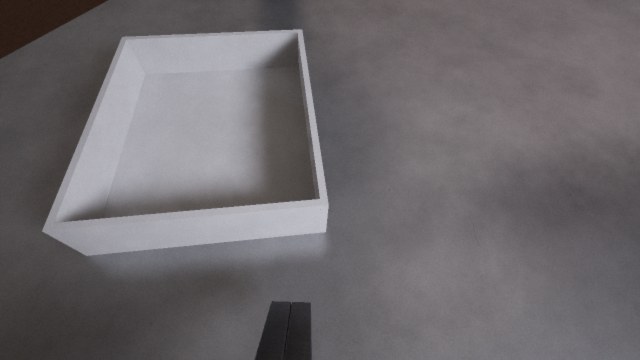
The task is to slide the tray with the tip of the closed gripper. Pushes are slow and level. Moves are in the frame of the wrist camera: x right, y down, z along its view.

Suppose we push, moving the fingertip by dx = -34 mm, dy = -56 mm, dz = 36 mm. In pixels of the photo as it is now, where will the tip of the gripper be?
[236, 186]

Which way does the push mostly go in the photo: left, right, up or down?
up

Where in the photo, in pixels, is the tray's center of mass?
[215, 130]

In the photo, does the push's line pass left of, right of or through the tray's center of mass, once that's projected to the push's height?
Through it

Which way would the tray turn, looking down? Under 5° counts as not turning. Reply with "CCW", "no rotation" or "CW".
no rotation
